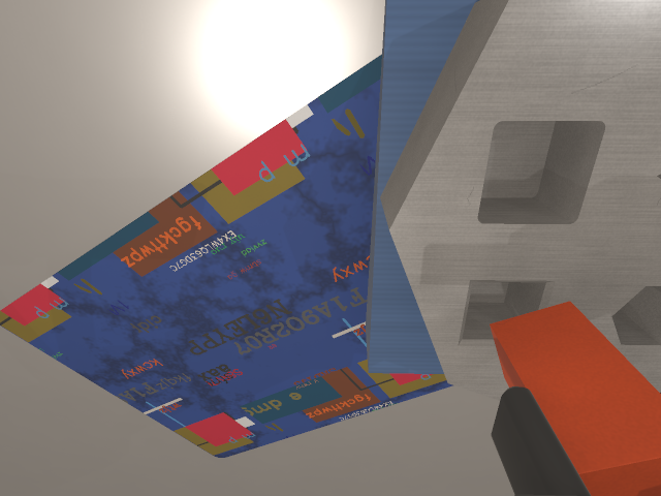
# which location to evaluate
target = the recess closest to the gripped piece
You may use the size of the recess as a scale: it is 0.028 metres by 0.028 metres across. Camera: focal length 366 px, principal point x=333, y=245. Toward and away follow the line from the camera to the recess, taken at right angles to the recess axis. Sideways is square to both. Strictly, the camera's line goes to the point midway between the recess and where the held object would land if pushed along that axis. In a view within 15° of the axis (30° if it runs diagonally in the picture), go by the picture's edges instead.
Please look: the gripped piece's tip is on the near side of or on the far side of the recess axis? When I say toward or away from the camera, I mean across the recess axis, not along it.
far side

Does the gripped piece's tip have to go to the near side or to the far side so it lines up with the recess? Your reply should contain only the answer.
near side

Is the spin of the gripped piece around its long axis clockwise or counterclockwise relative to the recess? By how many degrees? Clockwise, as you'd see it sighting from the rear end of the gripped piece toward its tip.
counterclockwise, 22°

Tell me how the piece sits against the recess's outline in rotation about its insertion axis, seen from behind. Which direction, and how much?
Counterclockwise, 22 degrees

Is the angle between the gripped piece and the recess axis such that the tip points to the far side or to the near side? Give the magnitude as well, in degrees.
0°

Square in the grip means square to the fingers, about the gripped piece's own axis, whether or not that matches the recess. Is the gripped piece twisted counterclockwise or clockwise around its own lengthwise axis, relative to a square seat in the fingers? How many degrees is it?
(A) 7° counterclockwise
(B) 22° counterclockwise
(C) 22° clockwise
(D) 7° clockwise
B

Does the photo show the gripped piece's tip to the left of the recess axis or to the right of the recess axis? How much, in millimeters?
right, 3.9 mm

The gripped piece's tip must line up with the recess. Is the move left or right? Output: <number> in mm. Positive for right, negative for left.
-3.9

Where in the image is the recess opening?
x=504, y=315

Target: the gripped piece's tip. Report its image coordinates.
x=535, y=341

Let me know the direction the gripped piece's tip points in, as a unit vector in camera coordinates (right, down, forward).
[0.03, -0.43, 0.90]

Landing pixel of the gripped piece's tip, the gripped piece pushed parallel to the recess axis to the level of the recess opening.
x=516, y=315

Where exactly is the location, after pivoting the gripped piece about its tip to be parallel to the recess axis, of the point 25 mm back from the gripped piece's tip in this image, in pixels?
x=574, y=397
